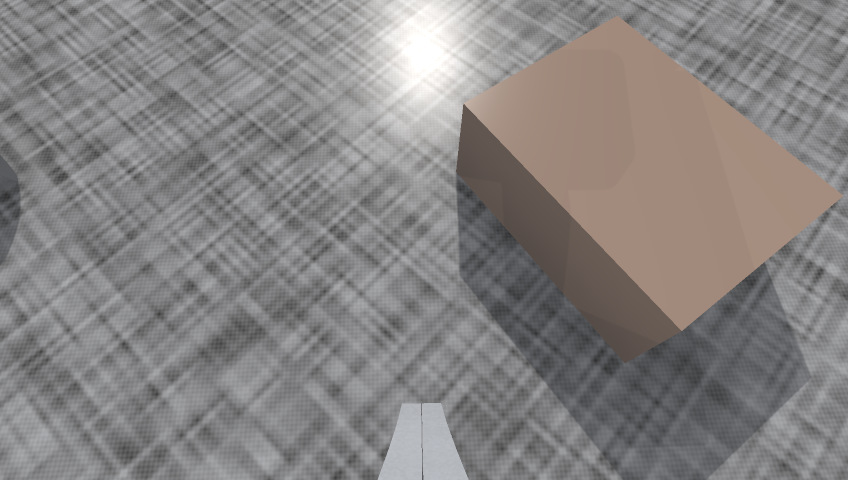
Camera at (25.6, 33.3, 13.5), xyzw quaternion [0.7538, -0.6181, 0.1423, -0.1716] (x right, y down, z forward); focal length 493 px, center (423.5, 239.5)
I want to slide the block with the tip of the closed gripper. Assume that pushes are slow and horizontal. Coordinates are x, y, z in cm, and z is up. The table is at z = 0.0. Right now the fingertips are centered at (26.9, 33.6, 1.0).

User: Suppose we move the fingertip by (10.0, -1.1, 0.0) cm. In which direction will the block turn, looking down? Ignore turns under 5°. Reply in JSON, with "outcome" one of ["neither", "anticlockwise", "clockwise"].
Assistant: {"outcome": "clockwise"}

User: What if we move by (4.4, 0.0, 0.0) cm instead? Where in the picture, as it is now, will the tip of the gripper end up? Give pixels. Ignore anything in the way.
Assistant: (452, 252)

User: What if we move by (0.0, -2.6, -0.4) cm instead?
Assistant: (525, 438)
